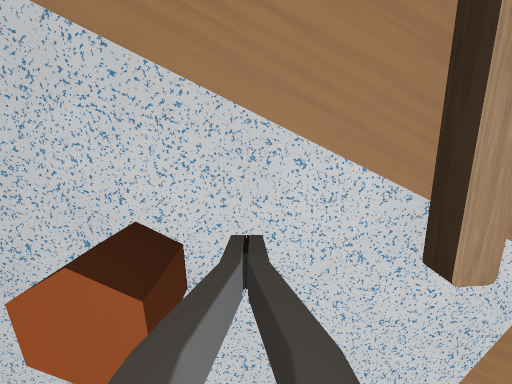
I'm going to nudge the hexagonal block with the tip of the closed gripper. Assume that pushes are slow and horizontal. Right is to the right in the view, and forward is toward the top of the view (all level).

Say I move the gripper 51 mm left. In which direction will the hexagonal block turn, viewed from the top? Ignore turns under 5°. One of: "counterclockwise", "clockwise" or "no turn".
counterclockwise

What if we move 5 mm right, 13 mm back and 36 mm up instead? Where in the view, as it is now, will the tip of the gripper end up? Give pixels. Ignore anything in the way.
(257, 328)
